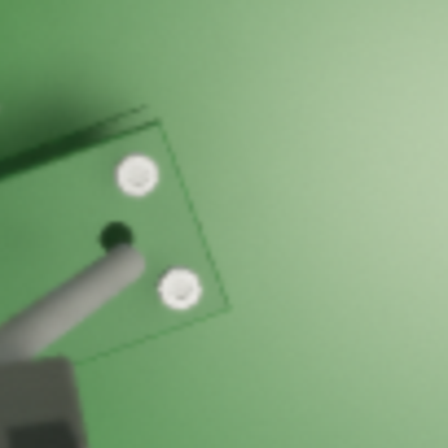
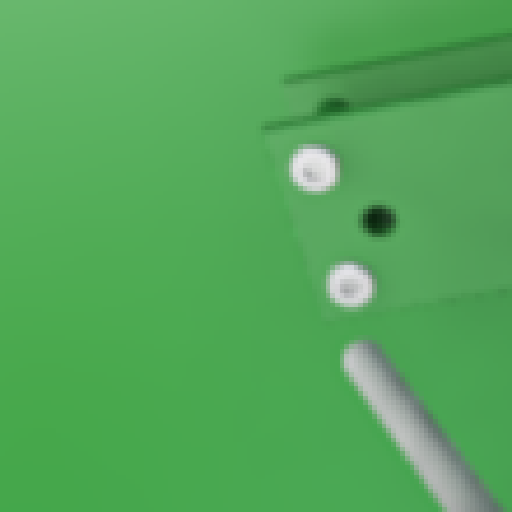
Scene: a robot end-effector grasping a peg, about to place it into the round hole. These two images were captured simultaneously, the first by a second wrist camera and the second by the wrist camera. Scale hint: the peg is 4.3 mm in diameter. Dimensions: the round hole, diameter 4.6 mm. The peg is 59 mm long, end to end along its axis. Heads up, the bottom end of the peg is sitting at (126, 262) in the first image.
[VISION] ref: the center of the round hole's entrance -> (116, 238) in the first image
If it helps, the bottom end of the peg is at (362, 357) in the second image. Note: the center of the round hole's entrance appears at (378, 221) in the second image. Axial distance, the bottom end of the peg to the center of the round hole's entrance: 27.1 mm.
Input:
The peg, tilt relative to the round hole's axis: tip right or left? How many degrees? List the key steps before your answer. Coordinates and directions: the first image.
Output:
Tip at (126, 262)
30 mm back along its center line: (13, 342)
If it were straight, that would be at (158, 332)
The difference has a component of 142.1 px left
At about 10.65 px/mm, that's 142.1 / 10.65 = 13.3 mm
Its rear end leans asin(13.3 / 30) = 26° that way, so its tip points right
=> right, 26°

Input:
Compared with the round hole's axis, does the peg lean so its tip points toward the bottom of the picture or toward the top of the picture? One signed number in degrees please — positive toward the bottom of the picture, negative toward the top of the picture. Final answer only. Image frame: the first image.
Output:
-4

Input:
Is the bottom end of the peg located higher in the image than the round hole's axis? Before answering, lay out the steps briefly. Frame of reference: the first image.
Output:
Tip at (126, 262), round hole at (116, 238)
Gap along the axis ≈ 27.1 mm
Pushed straight in, it lands at (106, 218)
Its miss has a component of 20.2 px toward the top of the picture
Scale that way ≈ 7.4 px/mm
Offset = 20.2 / 7.4 = 2.7 mm
=> yes
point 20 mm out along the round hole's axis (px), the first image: (132, 272)
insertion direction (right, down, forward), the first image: [0.03, -0.07, 1.00]
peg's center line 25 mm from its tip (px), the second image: (455, 483)
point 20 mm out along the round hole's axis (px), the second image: (360, 301)
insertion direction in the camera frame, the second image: [0.00, -0.42, 0.91]
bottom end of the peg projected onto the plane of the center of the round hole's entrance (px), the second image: (387, 242)

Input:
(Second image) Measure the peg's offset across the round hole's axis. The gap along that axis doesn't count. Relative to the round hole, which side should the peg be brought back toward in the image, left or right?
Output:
Left

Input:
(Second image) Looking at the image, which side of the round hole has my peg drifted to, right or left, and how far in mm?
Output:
Right, 1.6 mm
